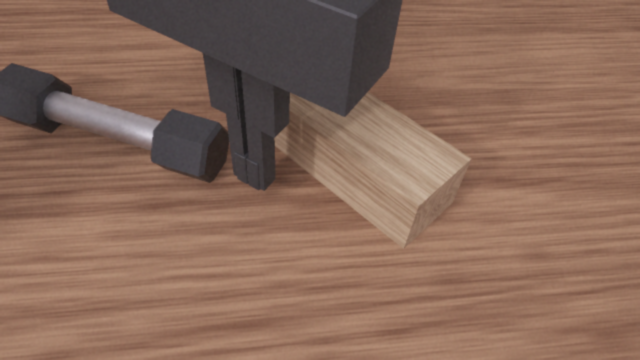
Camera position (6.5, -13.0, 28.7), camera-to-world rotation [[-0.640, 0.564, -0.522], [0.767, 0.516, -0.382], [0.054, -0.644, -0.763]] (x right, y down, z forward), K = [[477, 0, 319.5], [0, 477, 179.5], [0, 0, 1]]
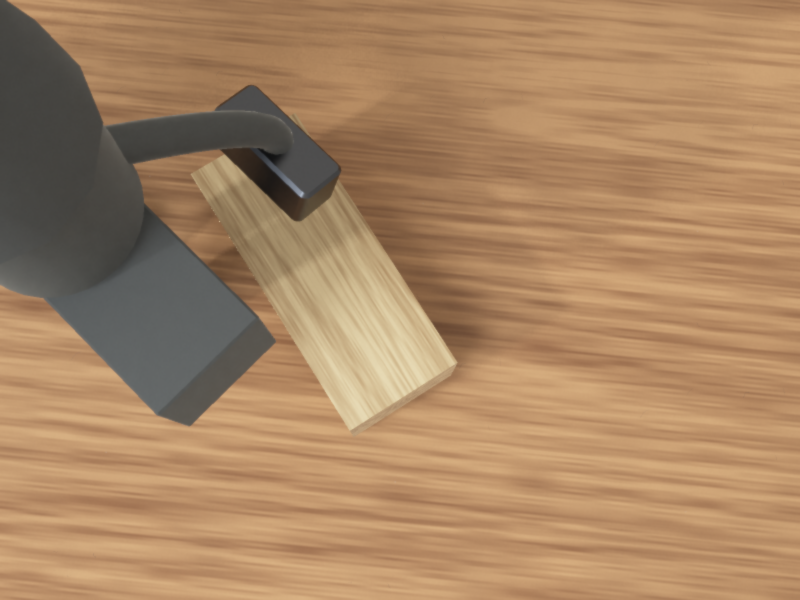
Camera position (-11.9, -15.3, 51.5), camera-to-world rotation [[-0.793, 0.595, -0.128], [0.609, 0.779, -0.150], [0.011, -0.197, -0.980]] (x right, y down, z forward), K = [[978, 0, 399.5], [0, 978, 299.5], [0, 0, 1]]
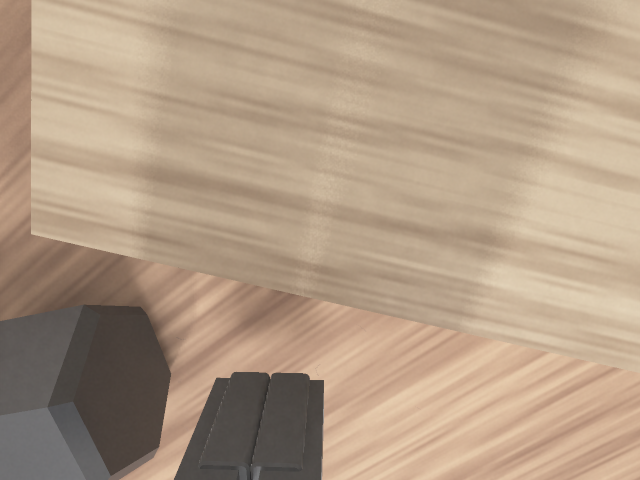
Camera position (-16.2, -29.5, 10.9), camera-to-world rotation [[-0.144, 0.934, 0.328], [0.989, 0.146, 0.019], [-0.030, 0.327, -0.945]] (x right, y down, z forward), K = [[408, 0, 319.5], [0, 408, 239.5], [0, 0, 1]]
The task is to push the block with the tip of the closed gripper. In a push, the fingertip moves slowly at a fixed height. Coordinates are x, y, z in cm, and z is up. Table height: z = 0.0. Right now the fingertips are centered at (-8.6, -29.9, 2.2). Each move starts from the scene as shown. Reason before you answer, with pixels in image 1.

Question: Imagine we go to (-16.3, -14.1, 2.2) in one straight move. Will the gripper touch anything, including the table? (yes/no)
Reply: Path of the gripper's tip: (254, 177) to (499, 233)
Height above the table: 2.2 cm to 2.2 cm
After 7.0 cm, a finger hits the block at (371, 172).
Answer: yes

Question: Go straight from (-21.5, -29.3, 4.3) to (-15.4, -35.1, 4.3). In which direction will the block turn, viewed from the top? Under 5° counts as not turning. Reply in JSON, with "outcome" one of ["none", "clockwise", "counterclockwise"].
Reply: Center of mass: (358, 147)
Path: (369, 76) to (267, 79)
Looking along the push, its line passes 6.2 cm right of the center of mass.
Pushing on the right turns it counterclockwise.
Answer: {"outcome": "counterclockwise"}

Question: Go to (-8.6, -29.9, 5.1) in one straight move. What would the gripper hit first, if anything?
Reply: Path of the gripper's tip: (254, 177) to (252, 149)
Height above the table: 2.2 cm to 5.1 cm
Nothing is in the way.
Answer: Nothing

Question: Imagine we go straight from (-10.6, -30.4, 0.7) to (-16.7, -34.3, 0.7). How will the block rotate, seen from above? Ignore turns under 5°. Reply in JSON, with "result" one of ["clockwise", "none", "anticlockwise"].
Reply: Center of mass: (358, 147)
Path: (269, 172) to (285, 110)
Looking along the push, its line passes 6.6 cm left of the center of mass.
Pushing on the left turns it clockwise.
Answer: {"result": "clockwise"}

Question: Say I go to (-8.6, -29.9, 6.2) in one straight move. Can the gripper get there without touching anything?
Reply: Path of the gripper's tip: (254, 177) to (251, 137)
Height above the table: 2.2 cm to 6.2 cm
Nothing is in the way.
Answer: Yes.

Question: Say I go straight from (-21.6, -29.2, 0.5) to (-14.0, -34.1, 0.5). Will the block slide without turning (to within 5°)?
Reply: Center of mass: (358, 147)
Path: (365, 111) to (266, 128)
Looking along the push, its line passes 5.8 cm right of the center of mass.
Pushing on the right turns it counterclockwise.
Answer: No.

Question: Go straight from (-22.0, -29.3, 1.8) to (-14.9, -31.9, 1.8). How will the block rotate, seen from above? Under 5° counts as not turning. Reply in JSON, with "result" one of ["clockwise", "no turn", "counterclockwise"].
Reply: Center of mass: (358, 147)
Path: (369, 97) to (292, 124)
Looking along the push, its line passes 5.2 cm right of the center of mass.
Pushing on the right turns it counterclockwise.
Answer: {"result": "counterclockwise"}

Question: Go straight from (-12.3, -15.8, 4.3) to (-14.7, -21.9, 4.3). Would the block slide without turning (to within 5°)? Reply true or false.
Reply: Center of mass: (358, 147)
Path: (457, 238) to (398, 167)
Looking along the push, its line passes 0.4 cm right of the center of mass.
That leaves almost no lever to turn it.
Answer: true
